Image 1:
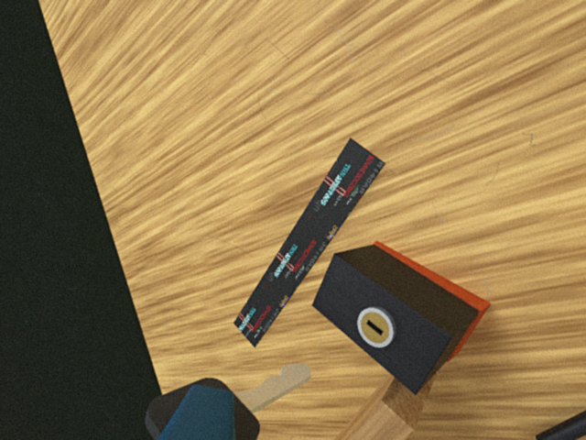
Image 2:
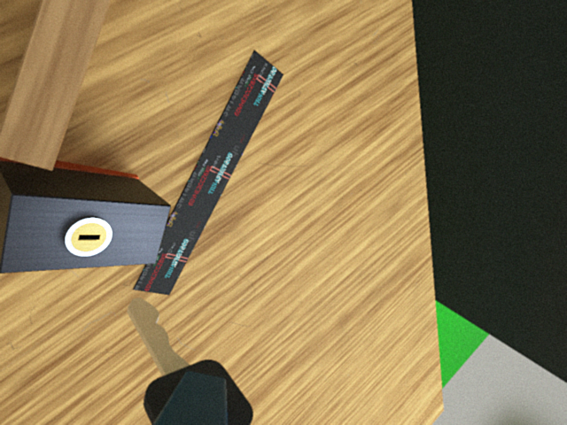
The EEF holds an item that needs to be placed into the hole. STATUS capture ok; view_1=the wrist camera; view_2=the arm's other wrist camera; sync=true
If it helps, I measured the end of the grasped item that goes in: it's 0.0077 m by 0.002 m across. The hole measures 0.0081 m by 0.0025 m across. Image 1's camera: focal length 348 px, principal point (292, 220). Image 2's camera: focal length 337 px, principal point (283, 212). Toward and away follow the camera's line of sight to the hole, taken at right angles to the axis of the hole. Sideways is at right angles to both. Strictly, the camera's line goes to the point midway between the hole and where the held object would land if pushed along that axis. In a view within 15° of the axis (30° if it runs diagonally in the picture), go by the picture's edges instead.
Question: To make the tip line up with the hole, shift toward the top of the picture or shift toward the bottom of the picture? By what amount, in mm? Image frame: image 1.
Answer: 0.0 mm

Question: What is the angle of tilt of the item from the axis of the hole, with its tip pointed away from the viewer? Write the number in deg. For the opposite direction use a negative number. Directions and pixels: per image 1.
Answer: +5.0

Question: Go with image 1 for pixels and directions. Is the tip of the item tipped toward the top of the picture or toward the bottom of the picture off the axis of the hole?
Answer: Down

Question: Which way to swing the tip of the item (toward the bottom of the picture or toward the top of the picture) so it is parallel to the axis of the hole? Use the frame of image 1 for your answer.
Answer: Up
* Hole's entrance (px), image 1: (374, 327)
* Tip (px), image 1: (306, 368)
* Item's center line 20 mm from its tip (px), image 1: (266, 389)
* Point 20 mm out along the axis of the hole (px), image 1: (350, 342)
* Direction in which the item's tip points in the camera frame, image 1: [0.62, 0.02, 0.78]
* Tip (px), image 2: (136, 300)
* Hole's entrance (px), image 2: (89, 237)
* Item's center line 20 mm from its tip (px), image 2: (162, 344)
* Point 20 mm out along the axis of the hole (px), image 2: (106, 260)
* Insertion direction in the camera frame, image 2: [-0.68, -0.39, 0.62]
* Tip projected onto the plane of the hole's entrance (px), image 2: (89, 237)
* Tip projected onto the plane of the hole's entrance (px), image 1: (374, 327)
